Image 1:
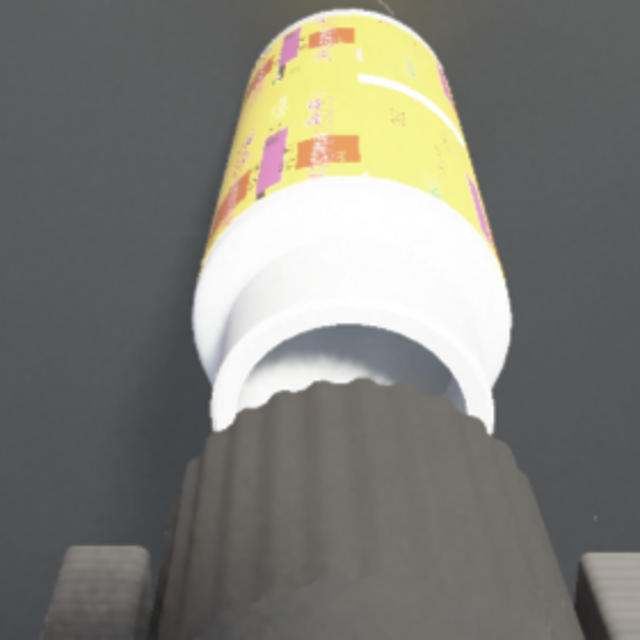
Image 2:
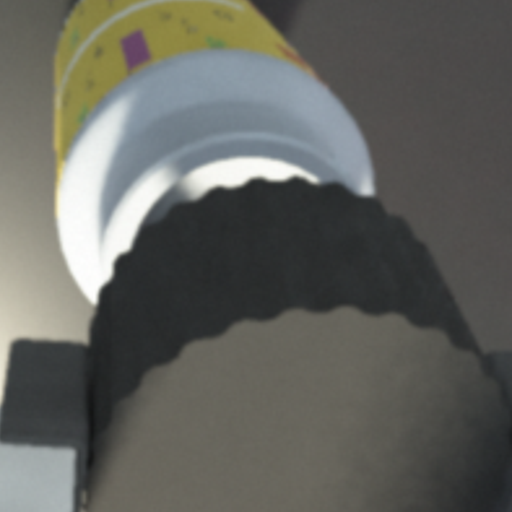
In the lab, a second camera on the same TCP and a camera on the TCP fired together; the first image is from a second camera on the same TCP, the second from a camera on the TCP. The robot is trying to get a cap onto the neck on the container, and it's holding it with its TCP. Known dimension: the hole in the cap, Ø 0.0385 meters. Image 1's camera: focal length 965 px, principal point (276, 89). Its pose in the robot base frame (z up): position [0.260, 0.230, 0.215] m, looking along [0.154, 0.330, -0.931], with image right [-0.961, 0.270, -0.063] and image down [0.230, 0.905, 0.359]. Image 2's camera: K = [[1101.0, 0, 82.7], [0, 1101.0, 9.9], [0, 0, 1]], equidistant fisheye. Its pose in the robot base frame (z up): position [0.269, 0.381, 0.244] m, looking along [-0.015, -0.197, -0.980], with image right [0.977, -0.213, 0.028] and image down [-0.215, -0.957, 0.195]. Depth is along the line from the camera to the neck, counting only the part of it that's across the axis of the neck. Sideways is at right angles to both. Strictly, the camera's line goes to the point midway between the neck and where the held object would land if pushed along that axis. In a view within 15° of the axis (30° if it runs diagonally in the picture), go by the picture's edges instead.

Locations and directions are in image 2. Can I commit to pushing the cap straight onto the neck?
No. Swing the cap's rear end 5° to the right and 3° nearer to the camera, pivoting on its leading end. Then slide it straight on.
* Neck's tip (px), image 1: (351, 421)
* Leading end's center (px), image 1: (352, 540)
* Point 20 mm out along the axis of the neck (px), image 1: (352, 541)
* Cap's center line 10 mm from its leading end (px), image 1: (358, 610)
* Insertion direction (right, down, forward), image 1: [0.06, -0.36, 0.93]
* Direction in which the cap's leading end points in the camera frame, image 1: [0.02, -0.28, 0.96]
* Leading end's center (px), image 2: (269, 336)
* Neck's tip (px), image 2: (241, 267)
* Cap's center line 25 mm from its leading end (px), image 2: (299, 473)
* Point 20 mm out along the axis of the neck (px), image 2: (269, 337)
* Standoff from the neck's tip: 19.8 mm
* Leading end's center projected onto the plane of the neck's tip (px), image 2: (241, 267)
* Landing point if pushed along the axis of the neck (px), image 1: (351, 422)
